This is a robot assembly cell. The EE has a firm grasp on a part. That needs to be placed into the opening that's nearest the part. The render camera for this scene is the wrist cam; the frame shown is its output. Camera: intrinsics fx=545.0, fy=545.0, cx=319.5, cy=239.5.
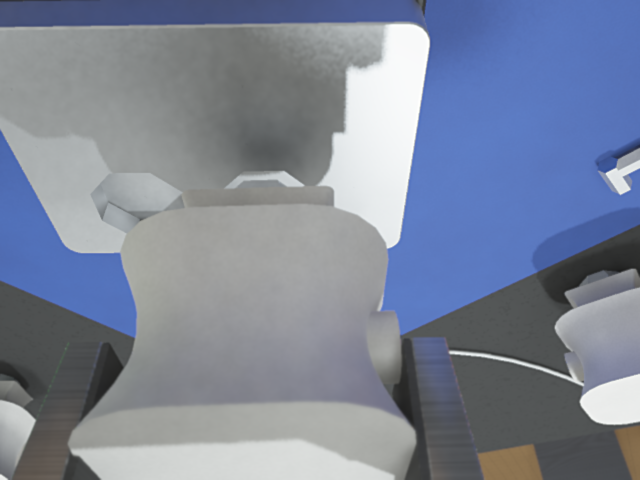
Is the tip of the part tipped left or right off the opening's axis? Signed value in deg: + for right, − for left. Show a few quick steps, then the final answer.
Tip at (263, 207)
50 mm back along its center line: (254, 395)
If it were straight, that would be at (248, 395)
The difference has a component of 6.0 px right
At about 5.31 px/mm, that's 6.0 / 5.31 = 1.1 mm
Its back end leans asin(1.1 / 50) = 1° that way, so its tip points left
Answer: -1
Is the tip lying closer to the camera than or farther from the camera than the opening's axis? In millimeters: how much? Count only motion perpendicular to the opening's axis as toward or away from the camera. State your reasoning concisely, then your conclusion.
Tip at (263, 207), opening at (267, 205)
Gap along the axis ≈ 9.5 mm
Pushed straight in, it lands at (265, 181)
Its miss has a component of 23.5 px closer to the camera
Scale that way ≈ 2.69 px/mm
Offset = 23.5 / 2.69 = 8.7 mm
Answer: Closer, 8.7 mm
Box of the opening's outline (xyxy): [220, 171, 313, 236]
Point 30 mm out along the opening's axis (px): (261, 295)
